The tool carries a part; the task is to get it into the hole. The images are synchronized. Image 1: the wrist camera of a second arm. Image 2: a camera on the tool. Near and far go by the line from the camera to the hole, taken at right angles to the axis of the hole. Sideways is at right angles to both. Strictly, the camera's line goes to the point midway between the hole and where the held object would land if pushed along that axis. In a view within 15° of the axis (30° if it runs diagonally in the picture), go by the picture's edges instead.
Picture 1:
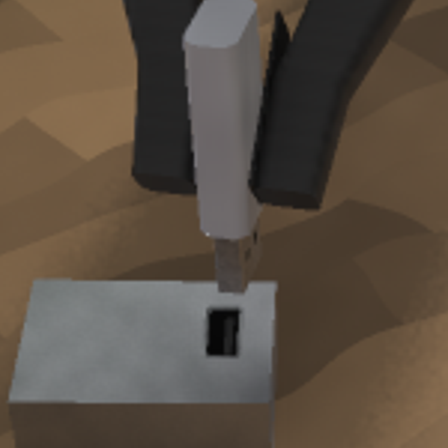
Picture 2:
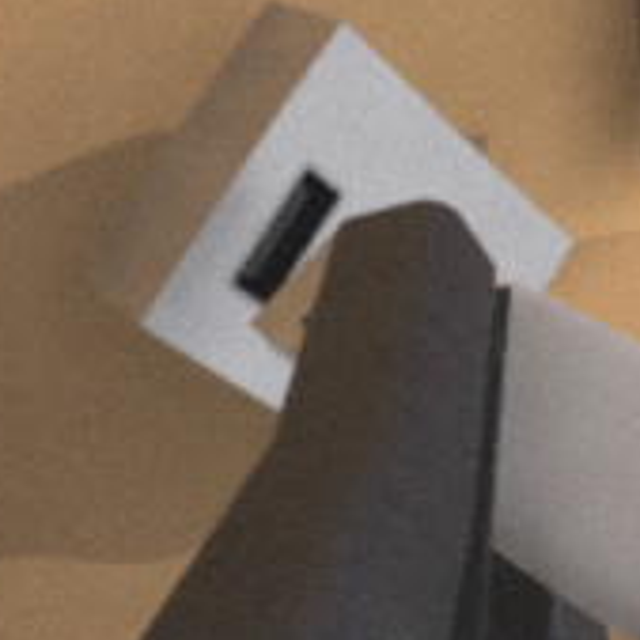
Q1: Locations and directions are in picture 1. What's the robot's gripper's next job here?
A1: Roll the part 11° counterclockwise, as seen from its tail end. Shift the part 0.33 cm left and 0.25 cm closer to the camera. Then slide it straight in.
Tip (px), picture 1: (240, 273)
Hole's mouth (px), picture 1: (223, 331)
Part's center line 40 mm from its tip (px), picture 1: (223, 56)
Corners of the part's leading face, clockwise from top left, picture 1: (235, 251), (261, 254), (244, 295), (217, 292)
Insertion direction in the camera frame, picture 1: [-0.08, 0.73, 0.68]
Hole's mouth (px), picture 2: (287, 238)
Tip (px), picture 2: (310, 285)
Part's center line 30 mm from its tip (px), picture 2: (556, 440)
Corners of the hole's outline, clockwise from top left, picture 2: (308, 166), (342, 194), (268, 308), (231, 283)
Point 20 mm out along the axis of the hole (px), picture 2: (421, 311)
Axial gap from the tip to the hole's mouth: 1.03 cm
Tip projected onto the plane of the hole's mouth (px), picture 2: (248, 247)
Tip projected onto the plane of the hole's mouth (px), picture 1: (242, 321)
